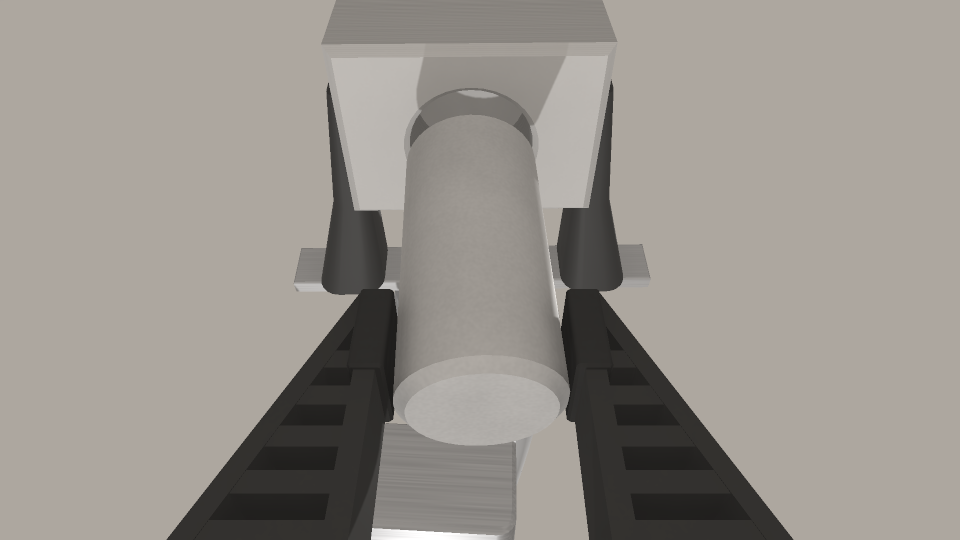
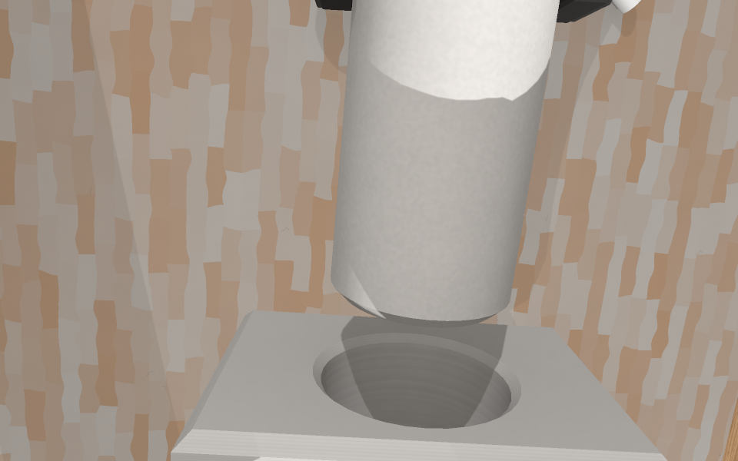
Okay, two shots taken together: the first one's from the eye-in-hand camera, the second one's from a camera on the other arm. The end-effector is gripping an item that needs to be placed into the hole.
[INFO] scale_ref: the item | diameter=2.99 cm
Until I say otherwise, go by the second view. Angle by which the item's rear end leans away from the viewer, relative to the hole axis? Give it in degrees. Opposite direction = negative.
-3

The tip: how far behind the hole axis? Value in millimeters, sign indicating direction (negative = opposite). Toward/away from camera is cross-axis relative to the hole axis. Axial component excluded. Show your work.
The second view: tip at (418, 294), hole at (415, 372)
The first view: tip at (470, 162), hole at (471, 148)
Let g be the gap along the axis, d the offset away from the second view's camera, and s the offset to the right in the second view
s ≈ -0.8 mm
In the second view it looks 12.7 mm out along the axis: 0.9 g + 0.43 d = 12.7
In the first view it looks 3.4 mm out along the axis: 0.58 g - 0.81 d + 0.11 s = 3.4
Solving: g = 12.0 mm, d = 4.3 mm
So: 4.3

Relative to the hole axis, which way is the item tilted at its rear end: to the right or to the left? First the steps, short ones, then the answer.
Tip at (418, 294)
30 mm back along its center line: (440, 114)
If it were straight, that would be at (434, 113)
The difference has a component of 5.7 px to the right
At about 6.42 px/mm, that's 5.7 / 6.42 = 0.9 mm
Its rear end leans asin(0.9 / 30) = 2° that way, so its tip points to the left
So: Right

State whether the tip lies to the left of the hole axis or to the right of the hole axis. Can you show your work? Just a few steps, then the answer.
Tip at (418, 294), hole at (415, 372)
Gap along the axis ≈ 12.0 mm
Pushed straight in, it lands at (412, 360)
Its miss has a component of 4.6 px to the left
Scale that way ≈ 5.94 px/mm
Offset = 4.6 / 5.94 = 0.8 mm
So: Left

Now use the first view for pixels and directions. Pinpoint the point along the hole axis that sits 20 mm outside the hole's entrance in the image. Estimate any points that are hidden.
(472, 199)

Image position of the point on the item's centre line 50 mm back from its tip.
(479, 342)

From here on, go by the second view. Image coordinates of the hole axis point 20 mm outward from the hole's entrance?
(426, 255)

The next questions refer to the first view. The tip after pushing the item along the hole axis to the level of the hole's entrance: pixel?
(470, 133)

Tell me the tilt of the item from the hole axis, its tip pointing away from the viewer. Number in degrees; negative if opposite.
-3

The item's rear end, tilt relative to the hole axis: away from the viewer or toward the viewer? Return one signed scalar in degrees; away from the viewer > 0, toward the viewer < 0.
3

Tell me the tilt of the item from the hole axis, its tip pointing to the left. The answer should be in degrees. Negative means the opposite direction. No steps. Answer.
1
